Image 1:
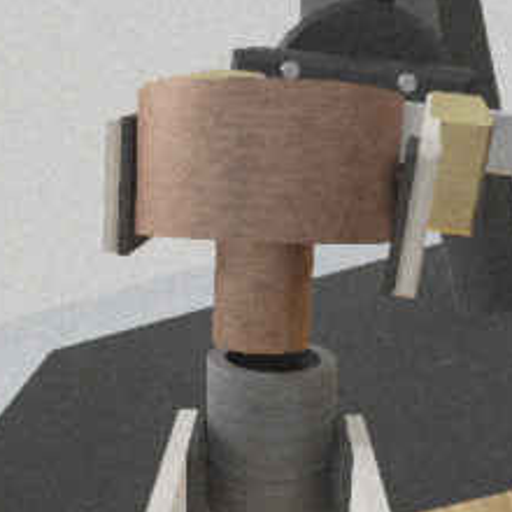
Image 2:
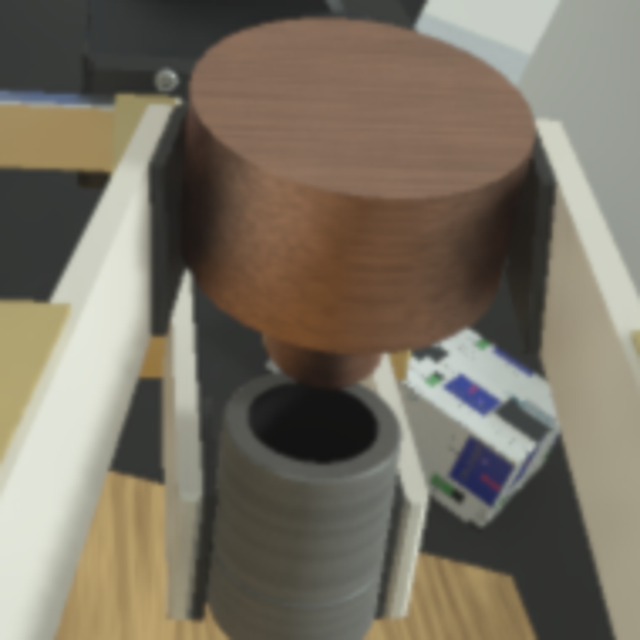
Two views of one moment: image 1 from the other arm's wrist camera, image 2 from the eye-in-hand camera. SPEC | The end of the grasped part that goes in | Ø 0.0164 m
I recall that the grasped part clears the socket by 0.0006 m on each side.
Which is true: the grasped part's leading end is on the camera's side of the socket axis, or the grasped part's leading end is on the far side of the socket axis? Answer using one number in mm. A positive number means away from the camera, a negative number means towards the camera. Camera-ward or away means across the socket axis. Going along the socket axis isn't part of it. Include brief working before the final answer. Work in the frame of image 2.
Image 2: tip at [323, 348], socket at [313, 420]
Image 1: tip at [261, 345], socket at [272, 356]
Let g be the gap along the axis, d the offset away from image 2's camera, and s the offset to the right in image 2
s ≈ 0.2 mm
In image 2 it looks 9.7 mm out along the axis: 0.81 g + 0.59 d = 9.7
In image 1 it looks 1.8 mm out along the axis: 0.95 g - 0.31 d + 0.06 s = 1.8
Solving: g = 5.0 mm, d = 9.6 mm
Answer: 9.6

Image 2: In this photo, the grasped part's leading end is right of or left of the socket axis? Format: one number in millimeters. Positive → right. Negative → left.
0.2

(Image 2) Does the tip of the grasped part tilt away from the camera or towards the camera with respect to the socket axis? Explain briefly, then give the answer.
Tip at [323, 348]
30 mm back along its center line: [352, 166]
If it were straight, that would be at [348, 149]
The difference has a component of 14.2 px towards the camera
At about 3.21 px/mm, that's 14.2 / 3.21 = 4.4 mm
Its back end leans asin(4.4 / 30) = 8° that way, so its tip points away from the camera
Answer: Away

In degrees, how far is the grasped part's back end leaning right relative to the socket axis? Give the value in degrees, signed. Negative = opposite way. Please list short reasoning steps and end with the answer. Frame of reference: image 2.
Tip at [323, 348]
30 mm back along its center line: [352, 166]
If it were straight, that would be at [348, 149]
The difference has a component of 5.8 px right
At about 7.86 px/mm, that's 5.8 / 7.86 = 0.7 mm
Its back end leans asin(0.7 / 30) = 1° that way, so its tip points left
Answer: 1
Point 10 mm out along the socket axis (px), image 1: [274, 303]
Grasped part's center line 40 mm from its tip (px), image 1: [270, 97]
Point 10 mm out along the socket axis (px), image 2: [321, 355]
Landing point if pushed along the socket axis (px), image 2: [319, 379]
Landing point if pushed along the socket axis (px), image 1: [260, 373]
